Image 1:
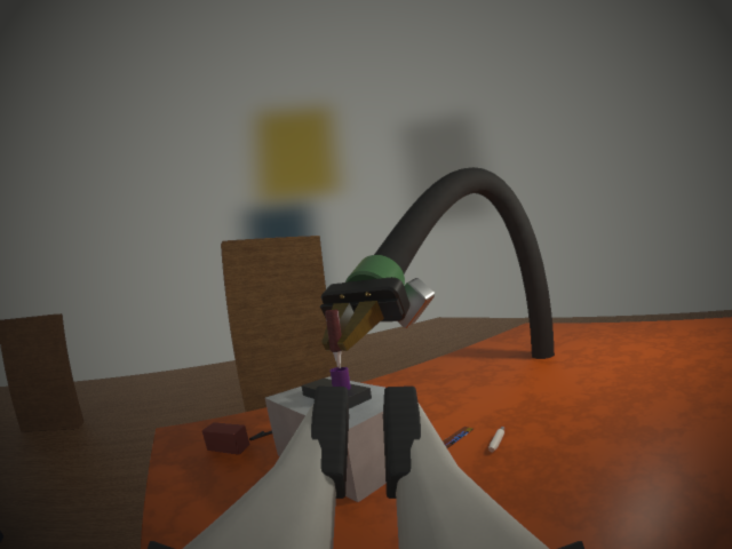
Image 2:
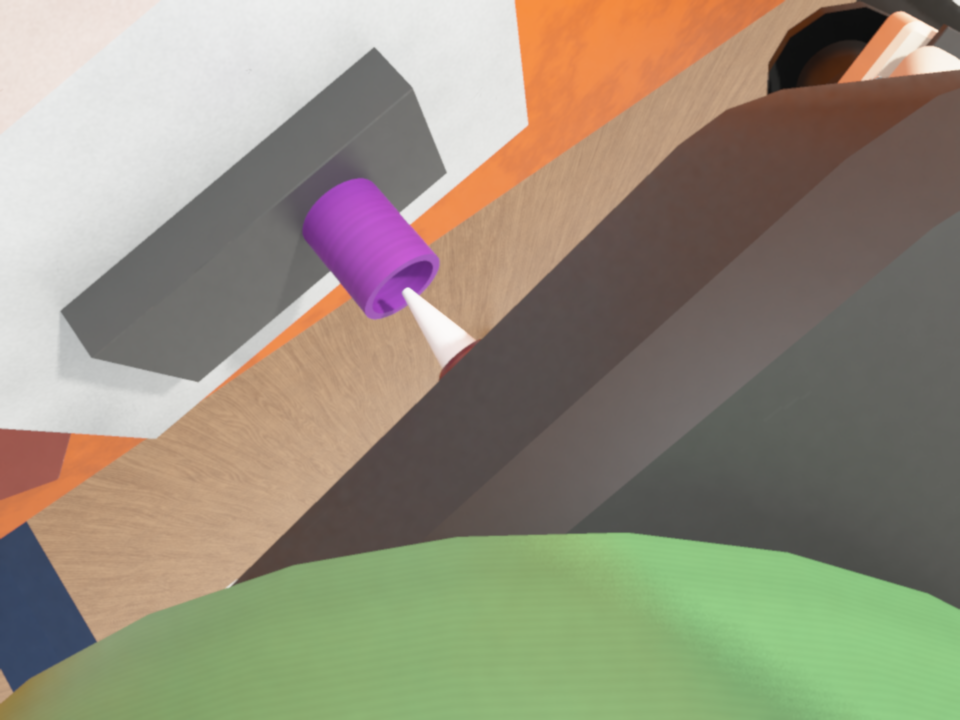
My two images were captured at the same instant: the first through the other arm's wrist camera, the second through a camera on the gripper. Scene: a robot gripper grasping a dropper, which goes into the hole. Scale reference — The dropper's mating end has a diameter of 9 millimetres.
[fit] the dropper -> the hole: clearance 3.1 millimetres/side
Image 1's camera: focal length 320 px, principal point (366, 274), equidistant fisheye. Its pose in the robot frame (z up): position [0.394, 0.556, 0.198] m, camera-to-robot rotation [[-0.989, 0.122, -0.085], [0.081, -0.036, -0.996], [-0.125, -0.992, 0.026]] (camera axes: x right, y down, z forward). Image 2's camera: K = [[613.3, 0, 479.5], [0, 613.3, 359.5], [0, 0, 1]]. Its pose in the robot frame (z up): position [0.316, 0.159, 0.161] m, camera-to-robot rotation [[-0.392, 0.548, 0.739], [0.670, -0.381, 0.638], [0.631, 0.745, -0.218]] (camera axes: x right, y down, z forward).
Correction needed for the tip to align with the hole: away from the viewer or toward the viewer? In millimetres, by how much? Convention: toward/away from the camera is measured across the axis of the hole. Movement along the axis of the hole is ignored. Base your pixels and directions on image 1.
toward, 1 mm
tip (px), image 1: (339, 367)
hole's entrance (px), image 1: (338, 369)
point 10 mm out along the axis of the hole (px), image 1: (337, 360)
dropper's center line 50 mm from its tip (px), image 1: (332, 320)
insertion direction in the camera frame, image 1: [0.12, 0.99, -0.03]
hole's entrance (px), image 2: (403, 287)
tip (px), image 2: (405, 291)
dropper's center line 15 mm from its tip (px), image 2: (451, 346)
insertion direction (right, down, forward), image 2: [-0.63, -0.74, 0.22]
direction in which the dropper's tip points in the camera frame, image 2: [-0.63, -0.74, 0.22]
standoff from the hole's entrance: 1 mm
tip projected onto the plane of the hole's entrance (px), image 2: (401, 286)
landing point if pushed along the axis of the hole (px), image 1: (339, 369)
